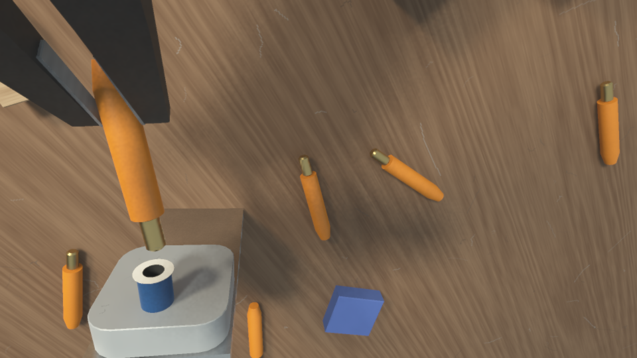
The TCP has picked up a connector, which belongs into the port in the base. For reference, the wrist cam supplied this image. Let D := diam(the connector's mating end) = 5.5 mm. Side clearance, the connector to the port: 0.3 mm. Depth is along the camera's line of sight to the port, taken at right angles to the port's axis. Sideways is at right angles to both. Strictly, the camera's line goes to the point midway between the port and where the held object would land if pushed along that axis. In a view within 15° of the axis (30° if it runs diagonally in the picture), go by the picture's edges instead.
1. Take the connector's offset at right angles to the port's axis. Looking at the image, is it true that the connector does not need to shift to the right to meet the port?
Yes
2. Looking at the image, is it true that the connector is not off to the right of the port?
No
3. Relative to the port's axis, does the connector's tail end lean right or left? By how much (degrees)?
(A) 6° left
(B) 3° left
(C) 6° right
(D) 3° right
A
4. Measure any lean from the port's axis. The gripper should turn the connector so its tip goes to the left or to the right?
So the tip goes to the left.
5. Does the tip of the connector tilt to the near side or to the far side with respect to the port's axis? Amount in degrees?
near side, 7°
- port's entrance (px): (153, 270)
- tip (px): (156, 248)
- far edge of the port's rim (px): (152, 264)
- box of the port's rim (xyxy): [142, 264, 164, 277]
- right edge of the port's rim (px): (164, 268)
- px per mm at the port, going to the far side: 2.0
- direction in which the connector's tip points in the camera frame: [0.07, 0.93, 0.36]
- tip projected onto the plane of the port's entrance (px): (159, 270)
